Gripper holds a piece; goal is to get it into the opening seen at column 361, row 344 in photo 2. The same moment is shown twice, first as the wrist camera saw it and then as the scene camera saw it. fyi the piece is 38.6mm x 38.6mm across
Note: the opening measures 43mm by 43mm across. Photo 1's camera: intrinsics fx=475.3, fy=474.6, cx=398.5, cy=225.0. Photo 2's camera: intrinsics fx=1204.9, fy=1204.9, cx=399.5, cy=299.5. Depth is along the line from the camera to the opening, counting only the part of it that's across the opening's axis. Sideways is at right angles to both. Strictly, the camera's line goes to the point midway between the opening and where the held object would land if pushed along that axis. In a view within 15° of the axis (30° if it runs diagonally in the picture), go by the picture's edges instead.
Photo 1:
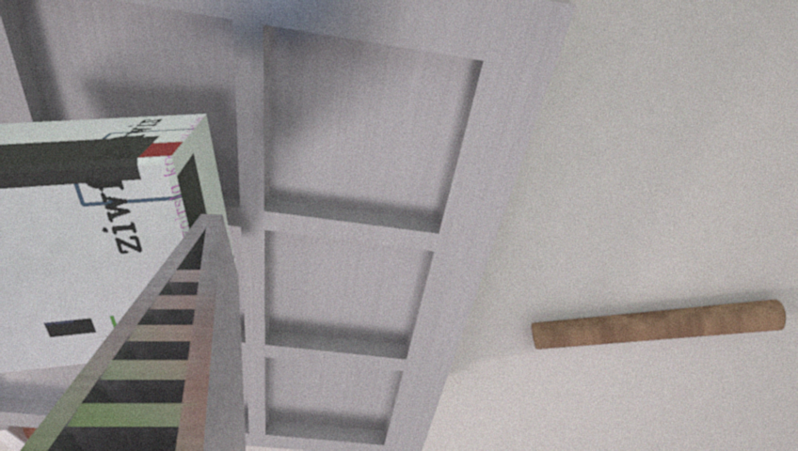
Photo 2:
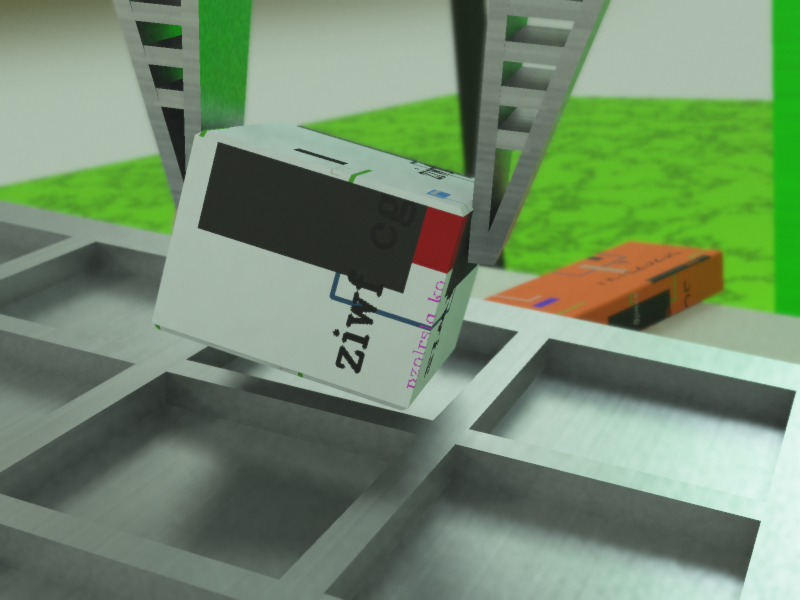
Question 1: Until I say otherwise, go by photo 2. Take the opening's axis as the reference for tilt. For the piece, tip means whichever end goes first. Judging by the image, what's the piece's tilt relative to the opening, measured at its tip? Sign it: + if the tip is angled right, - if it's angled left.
-11°
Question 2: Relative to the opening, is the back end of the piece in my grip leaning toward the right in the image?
Yes
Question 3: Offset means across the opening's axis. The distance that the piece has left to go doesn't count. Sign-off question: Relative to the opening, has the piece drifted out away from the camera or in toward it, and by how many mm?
In toward the camera, 17.6 mm
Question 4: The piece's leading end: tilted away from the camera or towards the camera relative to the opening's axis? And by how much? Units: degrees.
6° towards
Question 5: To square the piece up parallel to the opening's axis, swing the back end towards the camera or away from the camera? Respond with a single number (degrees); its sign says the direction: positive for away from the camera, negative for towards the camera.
-6
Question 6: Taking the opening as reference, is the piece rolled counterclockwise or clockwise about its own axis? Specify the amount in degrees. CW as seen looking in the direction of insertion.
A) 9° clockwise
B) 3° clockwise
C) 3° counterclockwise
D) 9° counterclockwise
D
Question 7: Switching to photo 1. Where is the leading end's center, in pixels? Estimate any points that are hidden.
[132, 204]
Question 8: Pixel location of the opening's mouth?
[132, 110]
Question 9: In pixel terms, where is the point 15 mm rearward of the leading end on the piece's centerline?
[107, 236]
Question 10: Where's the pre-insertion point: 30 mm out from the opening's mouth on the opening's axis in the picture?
[45, 181]
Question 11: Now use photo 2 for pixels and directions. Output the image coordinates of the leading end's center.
[314, 342]
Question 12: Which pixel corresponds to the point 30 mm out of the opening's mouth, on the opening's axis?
[373, 173]
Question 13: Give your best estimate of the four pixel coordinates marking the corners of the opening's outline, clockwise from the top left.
[185, 359], [306, 286], [518, 331], [433, 420]
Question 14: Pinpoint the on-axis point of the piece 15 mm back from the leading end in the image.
[338, 250]
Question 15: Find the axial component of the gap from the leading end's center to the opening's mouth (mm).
7.1
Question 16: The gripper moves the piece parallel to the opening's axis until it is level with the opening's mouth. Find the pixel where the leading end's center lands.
[312, 384]
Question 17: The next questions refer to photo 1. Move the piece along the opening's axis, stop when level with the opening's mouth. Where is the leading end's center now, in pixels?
[146, 188]
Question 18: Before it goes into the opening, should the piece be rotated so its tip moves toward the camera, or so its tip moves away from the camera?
It should be rotated so its tip moves toward the camera.
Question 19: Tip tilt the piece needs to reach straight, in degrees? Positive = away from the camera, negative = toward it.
-13°
